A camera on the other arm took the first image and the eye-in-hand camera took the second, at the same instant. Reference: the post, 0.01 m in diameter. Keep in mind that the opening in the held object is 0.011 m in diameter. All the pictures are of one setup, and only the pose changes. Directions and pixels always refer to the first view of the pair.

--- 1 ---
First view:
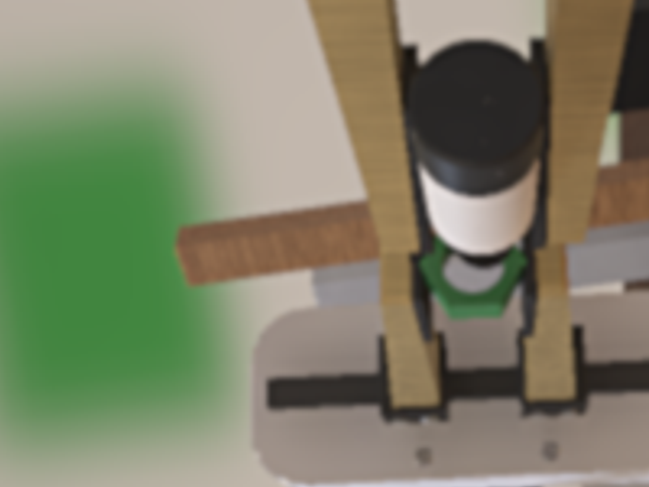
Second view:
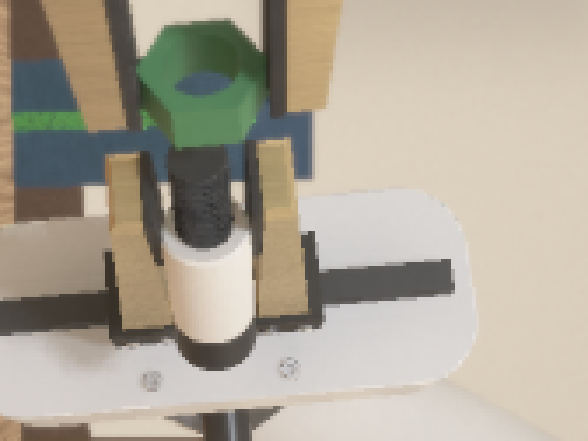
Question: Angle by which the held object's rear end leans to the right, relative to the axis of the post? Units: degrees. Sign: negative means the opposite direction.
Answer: 0.0

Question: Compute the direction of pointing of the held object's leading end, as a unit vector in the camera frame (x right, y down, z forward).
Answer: [-0.03, -0.26, -0.96]

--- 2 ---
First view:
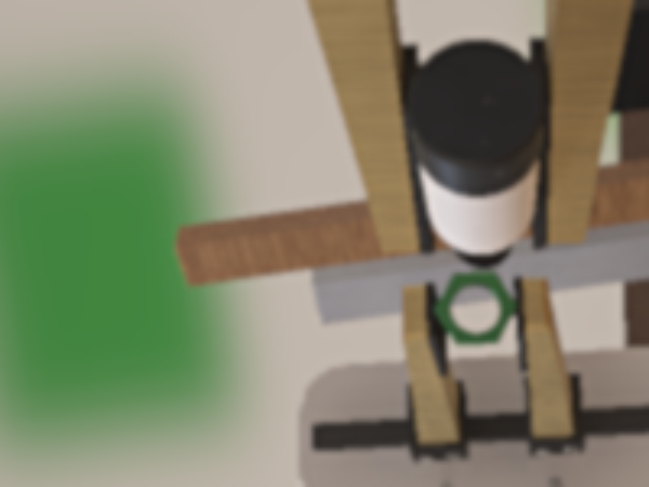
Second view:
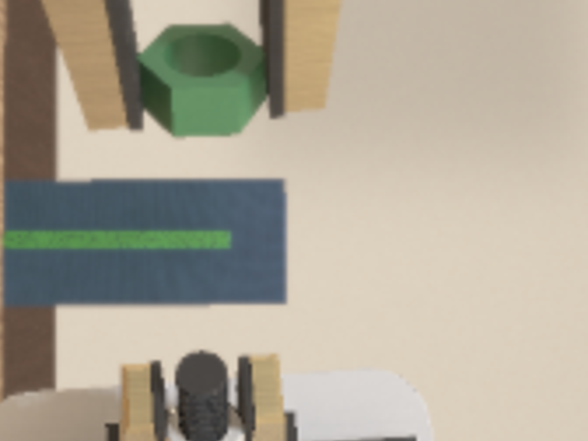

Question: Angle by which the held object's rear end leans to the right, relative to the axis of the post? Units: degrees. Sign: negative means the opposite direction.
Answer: -2.1

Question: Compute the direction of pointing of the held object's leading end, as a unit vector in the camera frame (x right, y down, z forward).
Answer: [0.02, -0.07, -1.00]

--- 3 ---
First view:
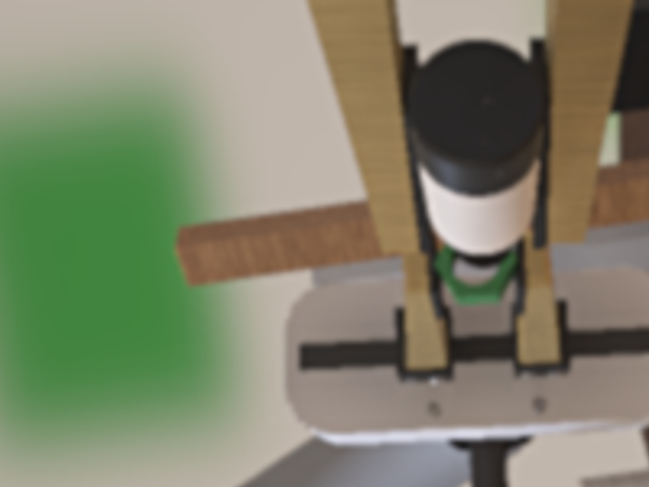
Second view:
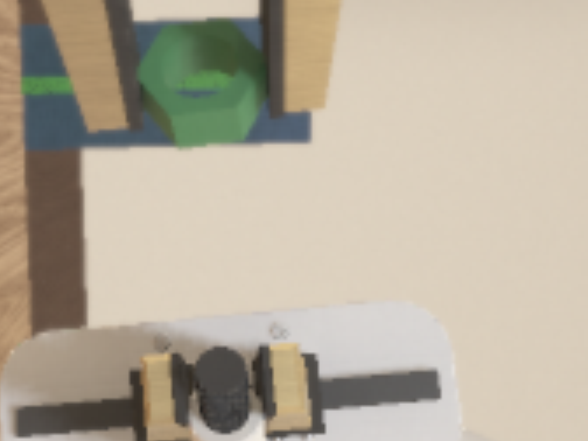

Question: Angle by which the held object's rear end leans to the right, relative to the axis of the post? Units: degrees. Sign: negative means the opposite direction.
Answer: 3.6

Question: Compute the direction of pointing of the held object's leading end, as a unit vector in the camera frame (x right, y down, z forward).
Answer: [-0.09, -0.23, -0.97]

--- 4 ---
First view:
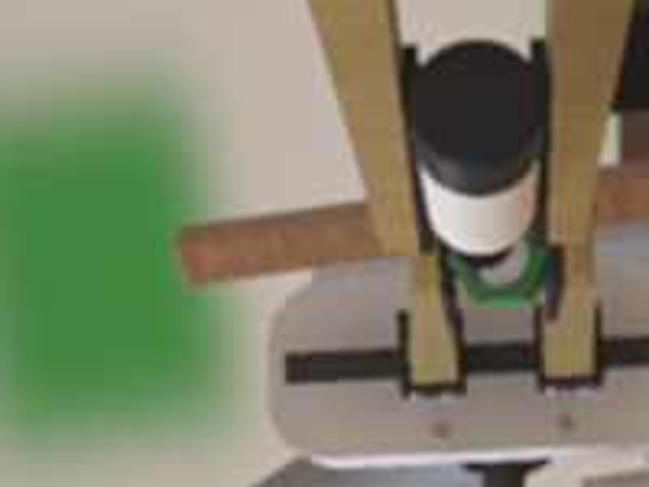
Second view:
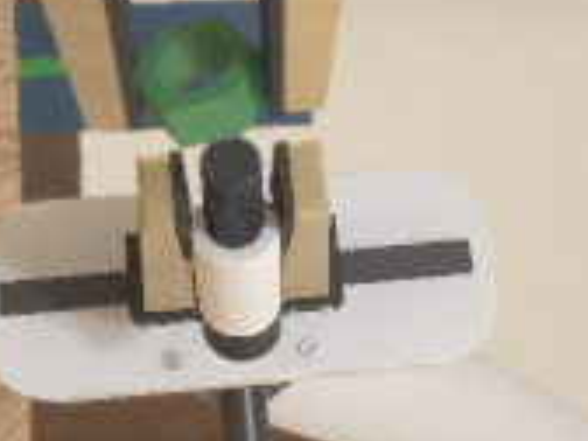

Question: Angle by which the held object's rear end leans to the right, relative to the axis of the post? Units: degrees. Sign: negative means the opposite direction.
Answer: 13.0

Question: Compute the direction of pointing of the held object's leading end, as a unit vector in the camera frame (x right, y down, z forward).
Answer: [-0.25, -0.10, -0.96]
